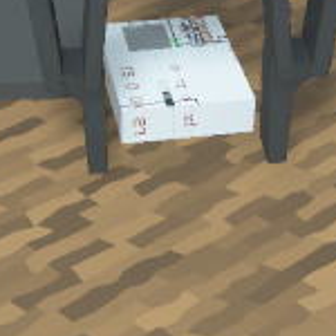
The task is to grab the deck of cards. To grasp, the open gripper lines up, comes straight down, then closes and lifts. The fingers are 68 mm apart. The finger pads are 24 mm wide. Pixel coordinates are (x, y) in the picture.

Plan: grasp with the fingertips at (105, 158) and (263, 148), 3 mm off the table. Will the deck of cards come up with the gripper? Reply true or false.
false
